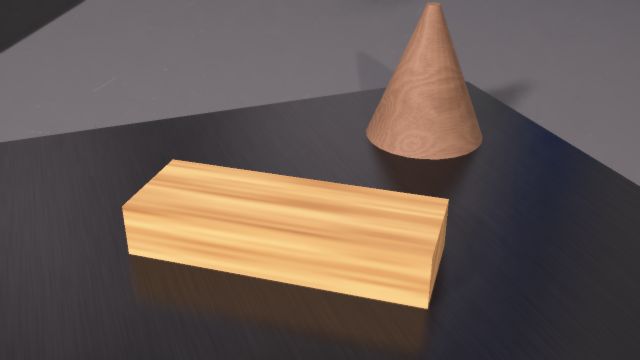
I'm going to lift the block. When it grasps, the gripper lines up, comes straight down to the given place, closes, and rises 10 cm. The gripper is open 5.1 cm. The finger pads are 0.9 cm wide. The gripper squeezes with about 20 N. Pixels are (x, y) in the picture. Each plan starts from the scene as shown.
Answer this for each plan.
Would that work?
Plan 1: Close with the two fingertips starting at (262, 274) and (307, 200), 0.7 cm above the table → Yes
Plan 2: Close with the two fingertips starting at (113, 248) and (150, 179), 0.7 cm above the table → No
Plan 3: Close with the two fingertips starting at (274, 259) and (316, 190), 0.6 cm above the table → No
